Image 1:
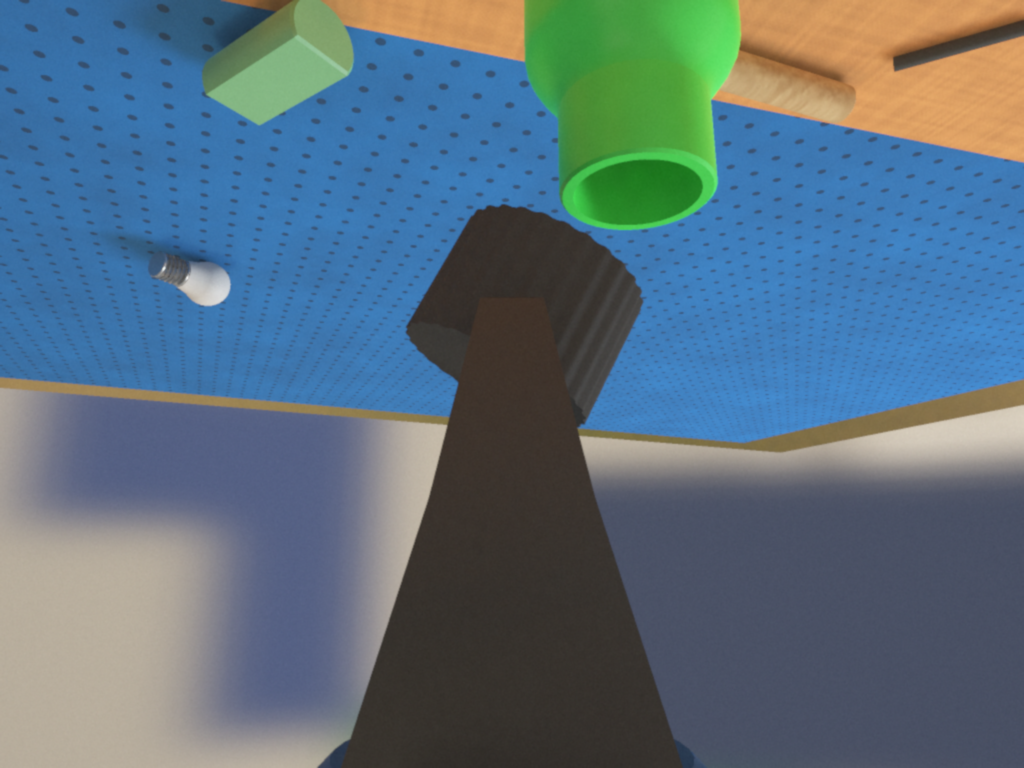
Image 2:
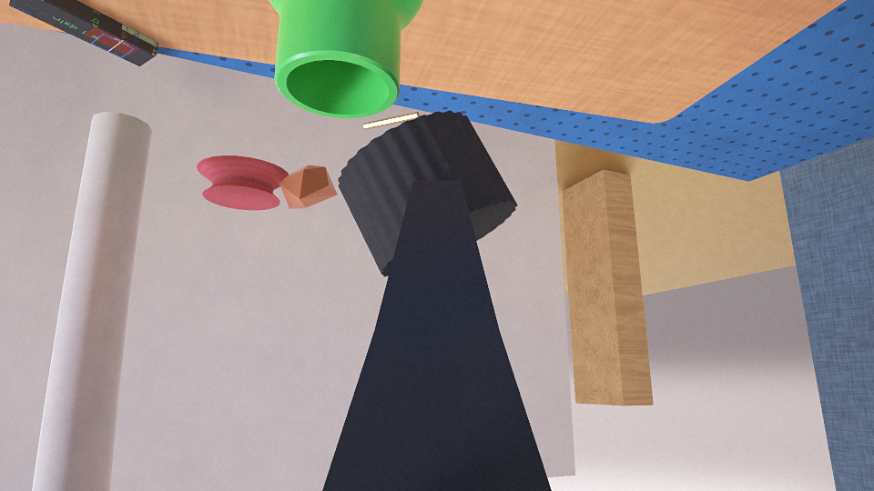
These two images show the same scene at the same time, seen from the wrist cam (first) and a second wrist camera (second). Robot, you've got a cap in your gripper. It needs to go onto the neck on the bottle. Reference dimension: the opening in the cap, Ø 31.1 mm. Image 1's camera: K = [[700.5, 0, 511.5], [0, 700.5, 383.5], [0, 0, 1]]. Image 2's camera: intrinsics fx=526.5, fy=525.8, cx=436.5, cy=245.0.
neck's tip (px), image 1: (637, 195)
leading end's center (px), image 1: (553, 267)
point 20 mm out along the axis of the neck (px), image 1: (642, 291)
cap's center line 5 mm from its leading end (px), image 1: (541, 290)
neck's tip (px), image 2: (338, 89)
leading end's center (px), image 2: (405, 156)
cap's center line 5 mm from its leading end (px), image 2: (414, 173)
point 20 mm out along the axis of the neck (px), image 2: (334, 165)
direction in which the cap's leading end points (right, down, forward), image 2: [-0.45, -0.87, 0.20]
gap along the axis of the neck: 16.5 mm
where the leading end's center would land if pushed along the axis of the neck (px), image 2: (406, 95)
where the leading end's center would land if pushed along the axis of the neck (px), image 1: (552, 187)
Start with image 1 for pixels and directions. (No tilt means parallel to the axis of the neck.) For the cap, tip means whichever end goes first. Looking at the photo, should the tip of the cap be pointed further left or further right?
It should be pointed further left.
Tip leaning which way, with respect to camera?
Away from the camera.
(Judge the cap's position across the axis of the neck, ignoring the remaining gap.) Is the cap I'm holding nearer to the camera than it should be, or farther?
It's nearer than it should be.
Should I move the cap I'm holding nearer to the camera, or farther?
I should move it farther.
